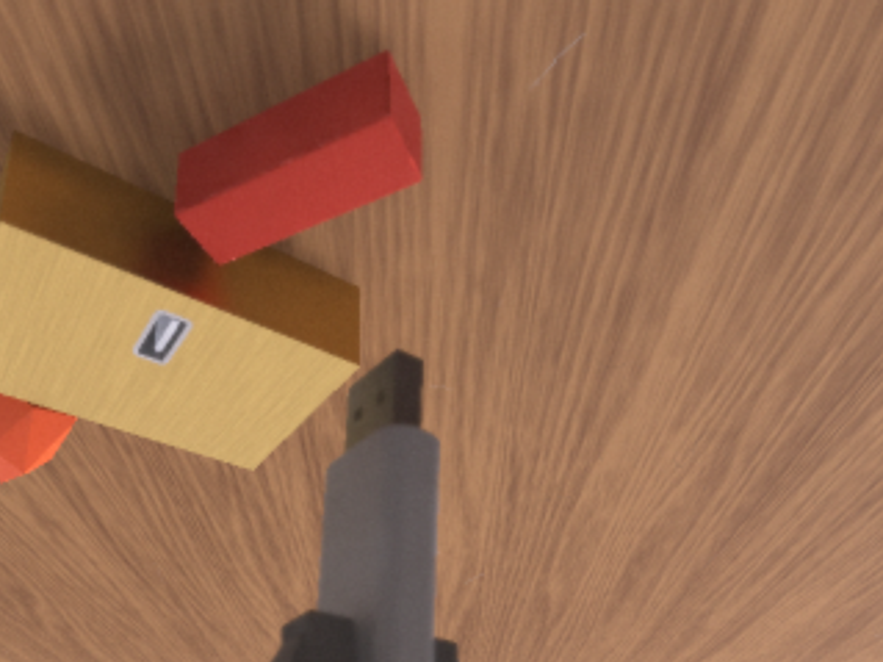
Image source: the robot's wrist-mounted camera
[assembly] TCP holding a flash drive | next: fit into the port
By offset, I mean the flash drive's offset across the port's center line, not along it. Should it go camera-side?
No.
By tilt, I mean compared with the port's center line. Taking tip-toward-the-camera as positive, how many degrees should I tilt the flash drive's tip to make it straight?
-4.3 degrees
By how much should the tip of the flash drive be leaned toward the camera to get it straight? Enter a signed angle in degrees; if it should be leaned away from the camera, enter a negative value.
-4.3°
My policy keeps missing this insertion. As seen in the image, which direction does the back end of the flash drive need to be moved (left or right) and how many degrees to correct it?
Right, 2.2 degrees
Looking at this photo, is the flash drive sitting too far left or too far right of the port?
It's sitting too far right.
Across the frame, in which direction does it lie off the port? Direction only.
right
